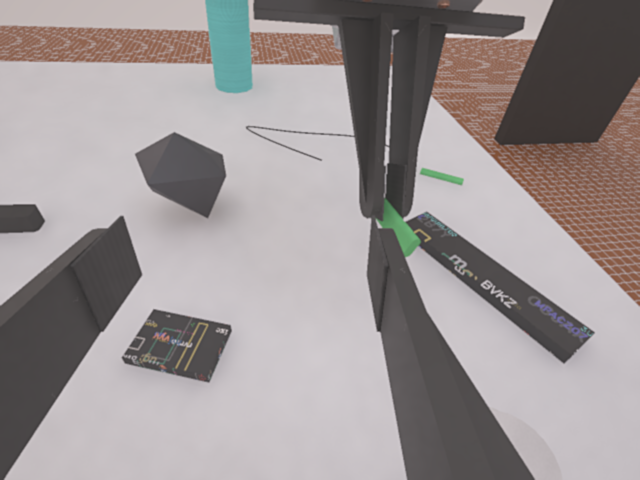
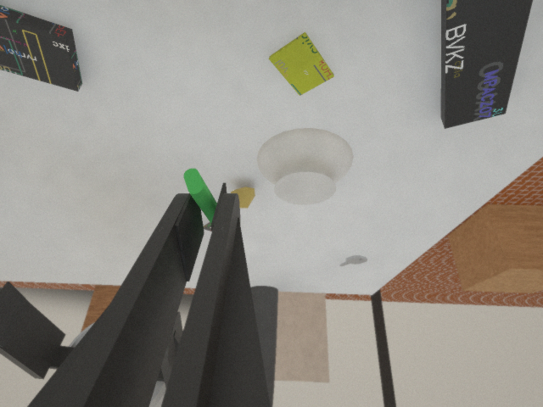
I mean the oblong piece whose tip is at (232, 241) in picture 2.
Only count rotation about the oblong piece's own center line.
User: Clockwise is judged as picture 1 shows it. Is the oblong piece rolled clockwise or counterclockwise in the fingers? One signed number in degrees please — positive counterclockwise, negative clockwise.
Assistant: -23.0
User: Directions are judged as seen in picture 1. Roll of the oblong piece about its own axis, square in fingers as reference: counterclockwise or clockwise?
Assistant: Clockwise
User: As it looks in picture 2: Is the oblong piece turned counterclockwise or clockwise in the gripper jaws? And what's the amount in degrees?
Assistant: Counterclockwise, 23.0 deg
